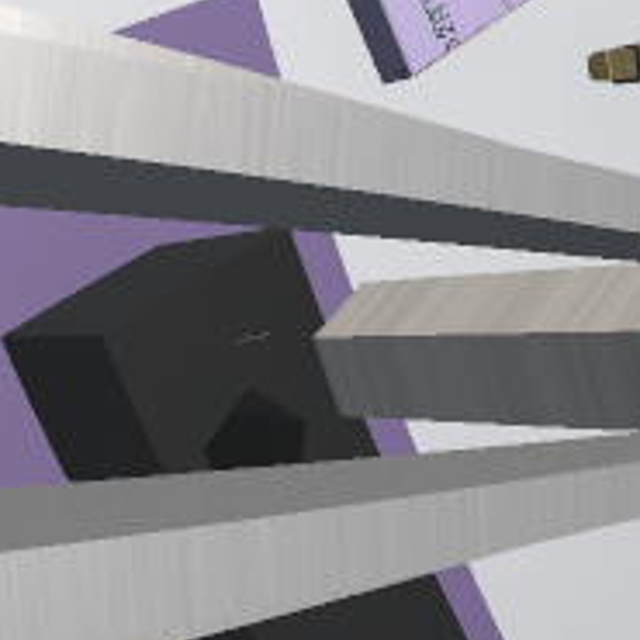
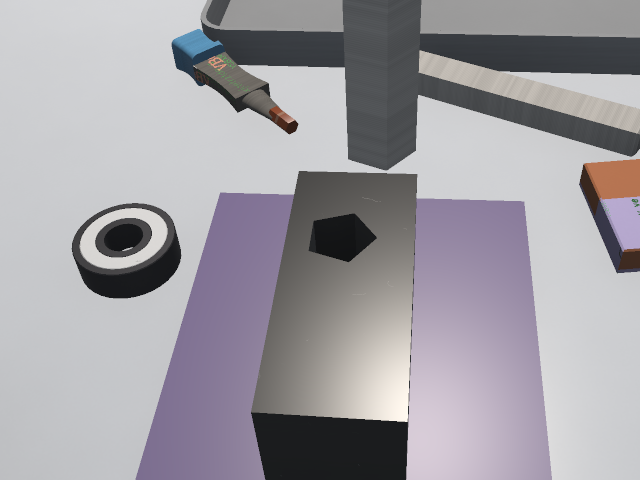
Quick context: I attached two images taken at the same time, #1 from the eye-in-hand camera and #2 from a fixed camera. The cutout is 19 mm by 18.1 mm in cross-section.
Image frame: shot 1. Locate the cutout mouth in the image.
(259, 455)

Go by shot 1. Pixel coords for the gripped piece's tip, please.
(362, 353)

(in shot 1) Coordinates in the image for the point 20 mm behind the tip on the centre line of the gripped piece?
(462, 352)

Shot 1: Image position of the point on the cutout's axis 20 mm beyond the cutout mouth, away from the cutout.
(339, 466)

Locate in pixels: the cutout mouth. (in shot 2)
(340, 236)

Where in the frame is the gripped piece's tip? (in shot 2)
(380, 151)

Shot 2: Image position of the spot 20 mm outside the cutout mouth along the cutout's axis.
(337, 180)

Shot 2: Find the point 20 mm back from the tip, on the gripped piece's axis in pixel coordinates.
(379, 87)

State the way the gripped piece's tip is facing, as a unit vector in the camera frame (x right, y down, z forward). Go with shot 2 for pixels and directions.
[0.05, 0.71, 0.70]

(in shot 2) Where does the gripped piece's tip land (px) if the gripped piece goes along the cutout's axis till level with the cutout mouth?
(380, 209)

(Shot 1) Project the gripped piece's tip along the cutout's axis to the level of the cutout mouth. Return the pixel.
(279, 352)

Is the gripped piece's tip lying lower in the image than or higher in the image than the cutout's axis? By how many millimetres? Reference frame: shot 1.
15 mm higher

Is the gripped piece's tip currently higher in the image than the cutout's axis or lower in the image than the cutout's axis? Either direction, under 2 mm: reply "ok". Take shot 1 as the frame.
Higher

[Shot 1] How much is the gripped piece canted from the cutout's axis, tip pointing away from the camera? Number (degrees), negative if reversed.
0

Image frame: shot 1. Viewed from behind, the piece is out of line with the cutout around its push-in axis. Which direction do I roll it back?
Counterclockwise

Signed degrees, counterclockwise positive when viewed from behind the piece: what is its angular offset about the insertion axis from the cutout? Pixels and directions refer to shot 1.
-4

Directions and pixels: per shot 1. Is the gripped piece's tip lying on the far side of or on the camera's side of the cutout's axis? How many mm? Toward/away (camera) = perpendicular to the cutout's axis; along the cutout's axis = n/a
3 mm to the far side

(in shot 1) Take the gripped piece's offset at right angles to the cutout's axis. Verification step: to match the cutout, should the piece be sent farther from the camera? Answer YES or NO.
NO
